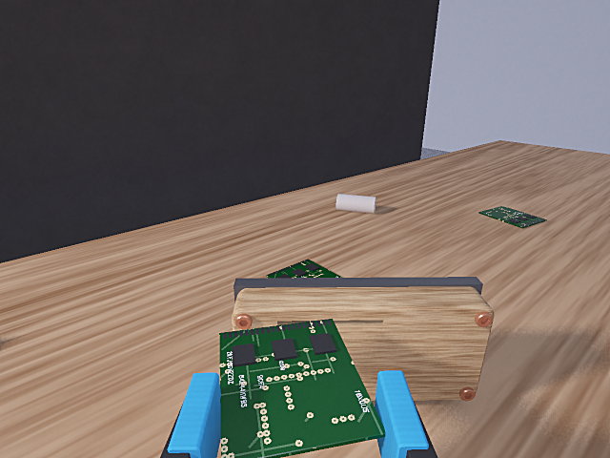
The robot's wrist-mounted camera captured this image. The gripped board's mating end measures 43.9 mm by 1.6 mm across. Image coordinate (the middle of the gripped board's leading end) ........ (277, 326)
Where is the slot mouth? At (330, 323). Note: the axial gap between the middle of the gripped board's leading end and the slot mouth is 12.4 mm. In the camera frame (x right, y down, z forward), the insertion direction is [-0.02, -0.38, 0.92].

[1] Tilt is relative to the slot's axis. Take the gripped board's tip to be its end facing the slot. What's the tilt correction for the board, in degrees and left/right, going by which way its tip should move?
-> 11.2° right

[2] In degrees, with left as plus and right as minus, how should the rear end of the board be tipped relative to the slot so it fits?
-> +11.2°

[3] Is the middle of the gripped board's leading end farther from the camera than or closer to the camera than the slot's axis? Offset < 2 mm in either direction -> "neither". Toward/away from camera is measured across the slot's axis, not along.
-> closer

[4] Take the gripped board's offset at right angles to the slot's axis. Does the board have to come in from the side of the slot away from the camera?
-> No
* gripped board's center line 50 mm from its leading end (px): (304, 439)
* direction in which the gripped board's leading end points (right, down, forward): [-0.21, -0.37, 0.90]
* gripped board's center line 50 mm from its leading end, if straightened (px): (268, 443)
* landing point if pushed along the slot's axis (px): (278, 308)
